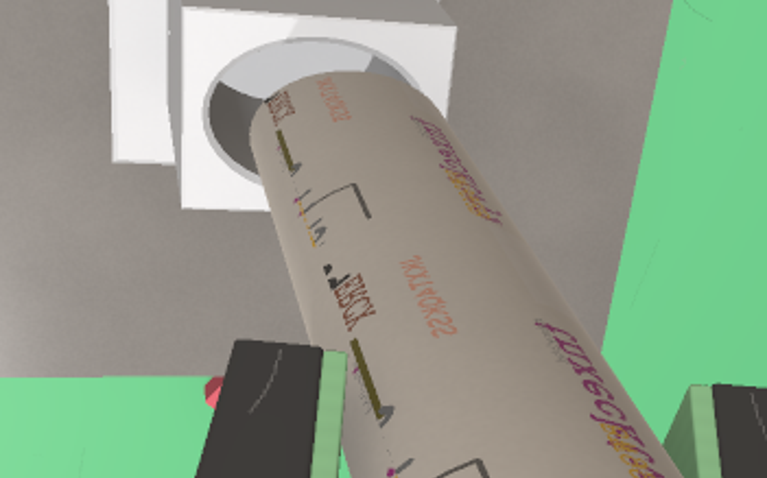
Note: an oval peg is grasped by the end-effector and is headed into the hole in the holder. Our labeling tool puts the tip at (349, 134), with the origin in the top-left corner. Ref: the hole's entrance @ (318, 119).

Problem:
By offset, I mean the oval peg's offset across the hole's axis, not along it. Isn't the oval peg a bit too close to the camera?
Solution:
No
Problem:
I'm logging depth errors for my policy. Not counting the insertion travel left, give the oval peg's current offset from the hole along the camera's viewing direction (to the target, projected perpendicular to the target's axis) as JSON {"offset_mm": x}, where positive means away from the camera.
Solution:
{"offset_mm": 2.5}
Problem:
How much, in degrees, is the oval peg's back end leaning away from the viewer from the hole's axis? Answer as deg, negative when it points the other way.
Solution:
1
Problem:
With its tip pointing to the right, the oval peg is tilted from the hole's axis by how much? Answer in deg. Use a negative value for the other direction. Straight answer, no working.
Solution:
0
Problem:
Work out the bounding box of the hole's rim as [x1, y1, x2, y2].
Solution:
[210, 43, 422, 190]
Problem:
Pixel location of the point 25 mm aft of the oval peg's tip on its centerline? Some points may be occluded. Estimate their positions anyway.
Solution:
(382, 203)
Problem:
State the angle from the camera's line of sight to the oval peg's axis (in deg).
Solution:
22°
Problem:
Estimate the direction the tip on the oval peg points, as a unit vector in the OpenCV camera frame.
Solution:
[-0.27, -0.55, 0.79]
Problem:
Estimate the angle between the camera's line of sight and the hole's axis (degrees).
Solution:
20°
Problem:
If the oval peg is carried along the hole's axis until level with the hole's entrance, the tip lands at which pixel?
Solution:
(345, 126)
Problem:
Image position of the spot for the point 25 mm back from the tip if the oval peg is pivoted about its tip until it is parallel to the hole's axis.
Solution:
(379, 201)
